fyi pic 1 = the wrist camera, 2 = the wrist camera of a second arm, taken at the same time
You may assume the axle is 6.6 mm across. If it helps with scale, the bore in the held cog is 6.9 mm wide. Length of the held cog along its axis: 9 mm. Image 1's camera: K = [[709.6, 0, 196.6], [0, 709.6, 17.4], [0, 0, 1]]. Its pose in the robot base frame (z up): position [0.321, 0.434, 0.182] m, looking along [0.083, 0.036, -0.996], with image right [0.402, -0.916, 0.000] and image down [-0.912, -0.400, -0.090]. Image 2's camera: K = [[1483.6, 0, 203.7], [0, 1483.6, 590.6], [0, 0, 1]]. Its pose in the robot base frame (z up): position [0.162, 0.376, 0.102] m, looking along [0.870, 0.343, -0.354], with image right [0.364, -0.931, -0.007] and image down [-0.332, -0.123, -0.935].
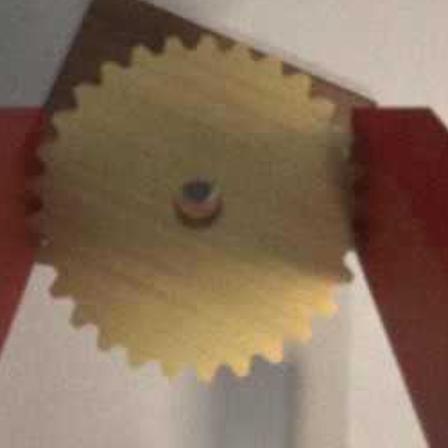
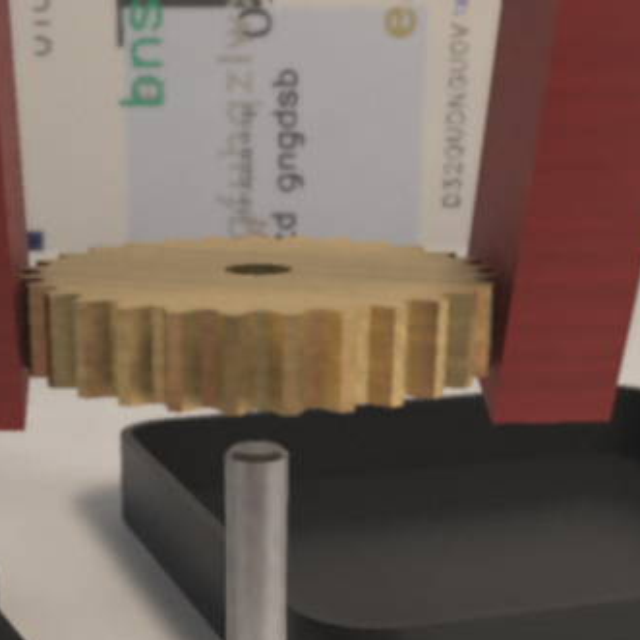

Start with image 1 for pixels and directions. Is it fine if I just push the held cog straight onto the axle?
Yes. It's lined up and straight, so push it straight on.
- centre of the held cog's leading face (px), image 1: (197, 194)
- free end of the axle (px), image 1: (197, 186)
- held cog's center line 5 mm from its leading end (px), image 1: (198, 200)
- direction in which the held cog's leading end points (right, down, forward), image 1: [0.00, 0.08, 1.00]
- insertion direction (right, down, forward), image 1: [0.00, 0.09, 1.00]
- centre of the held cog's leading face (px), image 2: (257, 356)
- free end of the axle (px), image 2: (256, 447)
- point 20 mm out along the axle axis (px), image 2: (258, 256)
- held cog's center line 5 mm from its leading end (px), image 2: (257, 308)
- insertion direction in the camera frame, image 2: [0.01, 0.94, 0.35]
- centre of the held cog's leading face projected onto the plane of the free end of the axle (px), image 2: (256, 447)
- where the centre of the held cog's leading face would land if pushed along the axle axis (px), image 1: (197, 185)
